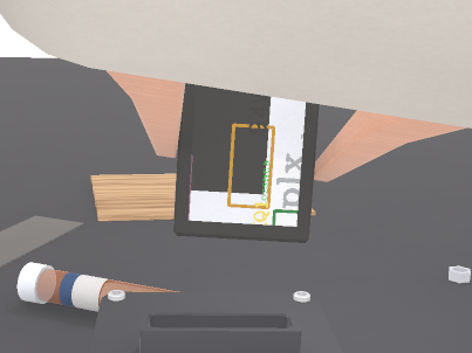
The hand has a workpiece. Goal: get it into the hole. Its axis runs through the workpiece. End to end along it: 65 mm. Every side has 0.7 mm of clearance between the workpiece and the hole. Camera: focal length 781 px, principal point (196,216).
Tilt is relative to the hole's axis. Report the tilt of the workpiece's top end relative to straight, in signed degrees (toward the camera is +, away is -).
-10°
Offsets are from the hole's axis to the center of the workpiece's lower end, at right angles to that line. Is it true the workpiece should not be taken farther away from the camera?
Yes
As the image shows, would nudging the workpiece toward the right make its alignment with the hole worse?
Yes
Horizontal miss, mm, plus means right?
5.4 mm
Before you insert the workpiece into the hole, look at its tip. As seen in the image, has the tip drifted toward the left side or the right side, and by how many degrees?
The left side, 2 degrees
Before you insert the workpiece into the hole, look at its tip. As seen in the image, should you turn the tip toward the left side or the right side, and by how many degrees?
The right side, 2 degrees
